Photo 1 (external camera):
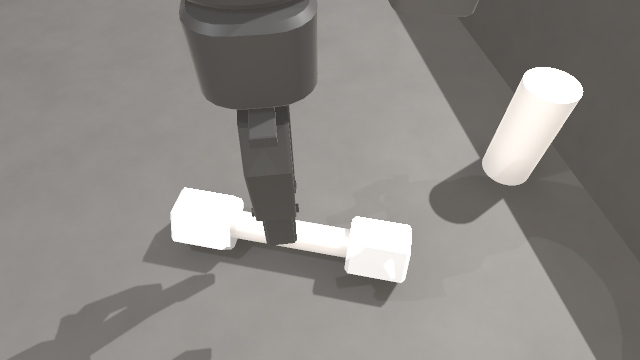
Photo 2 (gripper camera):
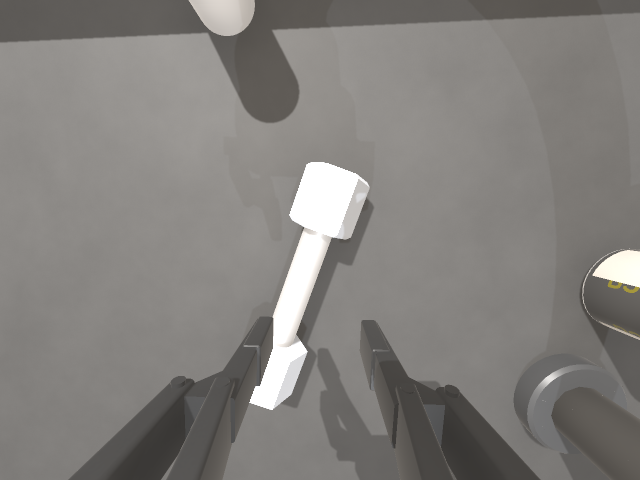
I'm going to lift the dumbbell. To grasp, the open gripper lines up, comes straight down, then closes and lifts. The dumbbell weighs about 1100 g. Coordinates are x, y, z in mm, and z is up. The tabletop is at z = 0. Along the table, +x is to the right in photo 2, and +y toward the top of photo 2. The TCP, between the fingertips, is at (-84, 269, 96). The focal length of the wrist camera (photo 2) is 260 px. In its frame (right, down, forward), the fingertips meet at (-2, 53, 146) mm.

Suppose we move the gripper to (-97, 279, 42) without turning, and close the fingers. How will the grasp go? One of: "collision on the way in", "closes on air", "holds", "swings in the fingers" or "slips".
closes on air

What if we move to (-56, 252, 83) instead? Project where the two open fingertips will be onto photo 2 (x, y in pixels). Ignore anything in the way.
(322, 349) and (401, 352)

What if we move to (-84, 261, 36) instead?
(287, 306) and (348, 308)

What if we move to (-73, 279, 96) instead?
(291, 316) and (379, 319)

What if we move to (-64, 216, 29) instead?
(313, 354) and (371, 356)
